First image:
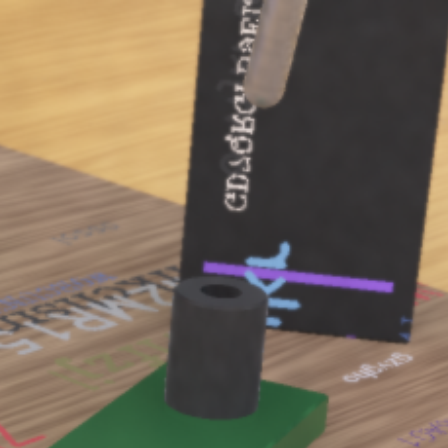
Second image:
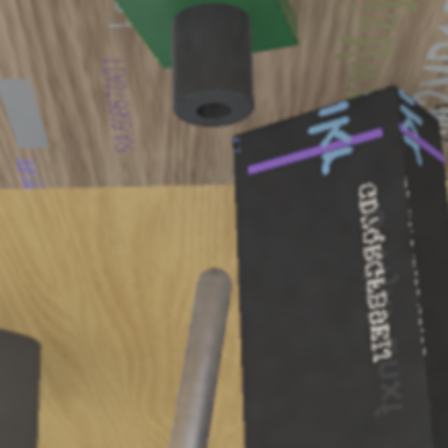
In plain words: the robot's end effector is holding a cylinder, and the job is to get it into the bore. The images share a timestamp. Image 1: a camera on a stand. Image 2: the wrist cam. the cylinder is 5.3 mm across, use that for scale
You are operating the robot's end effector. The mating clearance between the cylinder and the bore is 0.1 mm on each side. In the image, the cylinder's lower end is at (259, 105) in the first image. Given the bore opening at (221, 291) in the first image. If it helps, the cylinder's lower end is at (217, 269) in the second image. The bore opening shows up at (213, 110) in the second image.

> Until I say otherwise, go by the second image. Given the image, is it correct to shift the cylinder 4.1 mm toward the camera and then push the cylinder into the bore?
No. Swing the cylinder's tail end 10.3 degrees right, pivoting on its leading end. Then make that move, and guide it straight in.
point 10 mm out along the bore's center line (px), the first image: (228, 218)
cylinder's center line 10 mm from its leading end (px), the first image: (277, 32)
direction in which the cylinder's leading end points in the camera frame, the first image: [-0.23, 0.83, 0.51]
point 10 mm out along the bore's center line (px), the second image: (215, 169)
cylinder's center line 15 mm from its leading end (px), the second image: (201, 365)
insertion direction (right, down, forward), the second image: [0.02, -0.91, 0.41]
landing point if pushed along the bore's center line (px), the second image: (212, 122)
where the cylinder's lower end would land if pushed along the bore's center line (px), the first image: (241, 285)
